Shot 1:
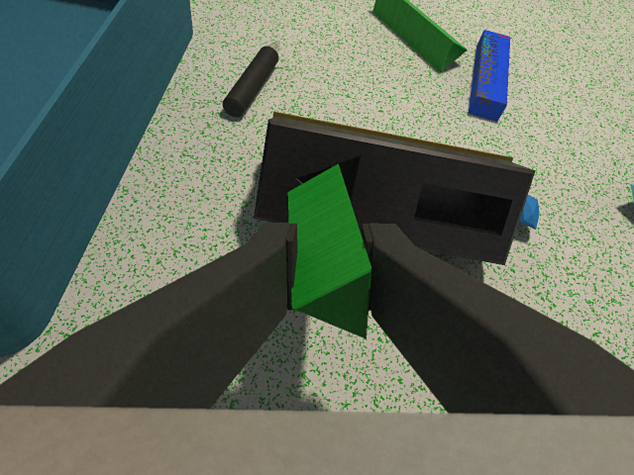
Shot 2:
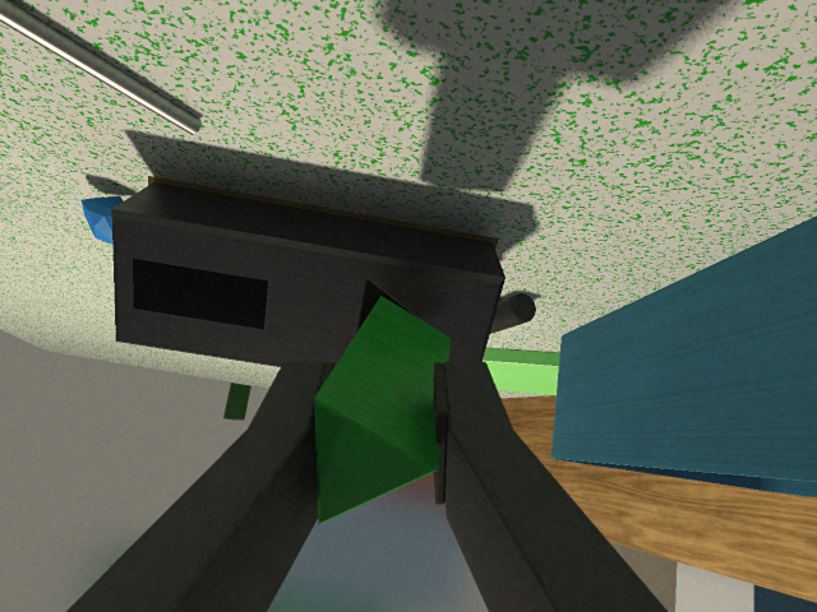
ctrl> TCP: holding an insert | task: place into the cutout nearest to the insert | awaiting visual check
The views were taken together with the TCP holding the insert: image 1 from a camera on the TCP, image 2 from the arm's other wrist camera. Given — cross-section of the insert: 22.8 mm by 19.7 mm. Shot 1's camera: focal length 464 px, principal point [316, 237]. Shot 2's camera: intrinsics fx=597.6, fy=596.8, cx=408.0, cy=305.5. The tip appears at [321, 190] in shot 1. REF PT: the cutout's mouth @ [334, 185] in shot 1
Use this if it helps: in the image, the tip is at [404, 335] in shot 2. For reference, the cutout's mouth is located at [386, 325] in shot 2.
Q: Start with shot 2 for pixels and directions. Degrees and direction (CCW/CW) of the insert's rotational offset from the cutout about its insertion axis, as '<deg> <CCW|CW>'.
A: 10.6 CCW
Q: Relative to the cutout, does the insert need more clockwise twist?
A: Yes.
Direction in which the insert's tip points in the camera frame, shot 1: [-0.07, -0.48, 0.87]
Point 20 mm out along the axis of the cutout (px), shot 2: [383, 360]
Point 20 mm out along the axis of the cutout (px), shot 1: [334, 195]
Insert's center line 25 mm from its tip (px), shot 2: [393, 364]
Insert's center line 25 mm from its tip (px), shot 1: [326, 219]
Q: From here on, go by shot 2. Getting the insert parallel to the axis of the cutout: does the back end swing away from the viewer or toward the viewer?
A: Away
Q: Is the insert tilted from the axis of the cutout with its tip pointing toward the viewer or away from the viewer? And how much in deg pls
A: 11.9° away
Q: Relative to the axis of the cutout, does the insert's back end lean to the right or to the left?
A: Left
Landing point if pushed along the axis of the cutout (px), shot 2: [404, 323]
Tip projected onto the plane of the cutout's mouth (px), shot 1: [321, 187]
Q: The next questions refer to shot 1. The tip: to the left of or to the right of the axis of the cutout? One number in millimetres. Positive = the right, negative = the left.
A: -5
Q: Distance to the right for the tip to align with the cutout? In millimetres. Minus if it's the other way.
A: +5
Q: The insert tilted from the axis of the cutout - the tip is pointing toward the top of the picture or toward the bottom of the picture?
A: Up
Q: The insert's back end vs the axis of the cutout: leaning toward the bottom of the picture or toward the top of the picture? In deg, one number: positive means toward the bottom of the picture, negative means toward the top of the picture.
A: +12.1
